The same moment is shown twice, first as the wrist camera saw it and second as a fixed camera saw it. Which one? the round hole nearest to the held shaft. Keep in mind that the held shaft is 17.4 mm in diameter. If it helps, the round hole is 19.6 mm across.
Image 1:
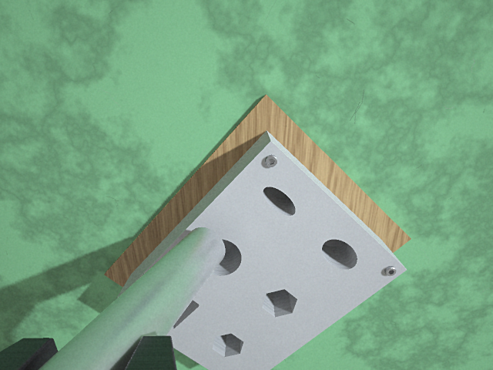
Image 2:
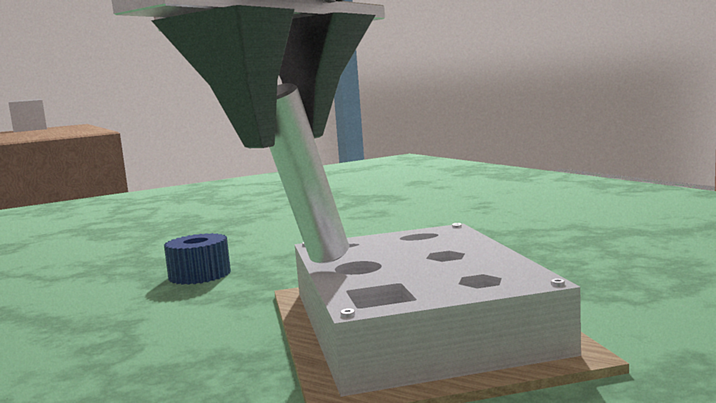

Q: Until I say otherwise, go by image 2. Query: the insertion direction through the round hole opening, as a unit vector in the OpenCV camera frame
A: [0.07, 0.98, 0.18]
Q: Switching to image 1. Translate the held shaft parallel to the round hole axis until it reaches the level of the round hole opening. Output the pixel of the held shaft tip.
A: (209, 236)
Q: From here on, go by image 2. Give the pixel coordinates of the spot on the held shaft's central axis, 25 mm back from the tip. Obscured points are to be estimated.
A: (311, 201)
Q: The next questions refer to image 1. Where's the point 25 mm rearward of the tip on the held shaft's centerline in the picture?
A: (172, 282)
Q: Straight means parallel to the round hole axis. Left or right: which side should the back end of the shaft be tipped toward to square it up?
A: Right
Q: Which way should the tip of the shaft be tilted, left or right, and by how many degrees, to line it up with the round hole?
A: Left, 19 degrees
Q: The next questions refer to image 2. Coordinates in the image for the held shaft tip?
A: (329, 253)
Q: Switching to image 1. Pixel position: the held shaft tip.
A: (207, 244)
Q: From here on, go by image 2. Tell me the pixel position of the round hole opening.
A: (358, 267)
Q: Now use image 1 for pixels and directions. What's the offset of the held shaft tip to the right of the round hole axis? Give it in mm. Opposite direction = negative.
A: -6.5
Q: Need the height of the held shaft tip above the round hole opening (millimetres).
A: 6.3
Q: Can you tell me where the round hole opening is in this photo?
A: (219, 257)
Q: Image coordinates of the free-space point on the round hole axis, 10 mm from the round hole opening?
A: (217, 272)
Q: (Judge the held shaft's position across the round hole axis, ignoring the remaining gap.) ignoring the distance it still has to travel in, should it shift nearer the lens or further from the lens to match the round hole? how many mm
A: further from the lens, 9.7 mm
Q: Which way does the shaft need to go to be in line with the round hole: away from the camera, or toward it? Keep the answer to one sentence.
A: It needs to go away from the camera.
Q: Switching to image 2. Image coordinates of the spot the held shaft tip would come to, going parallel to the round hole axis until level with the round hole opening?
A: (331, 267)
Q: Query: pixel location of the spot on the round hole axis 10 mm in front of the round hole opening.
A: (356, 244)
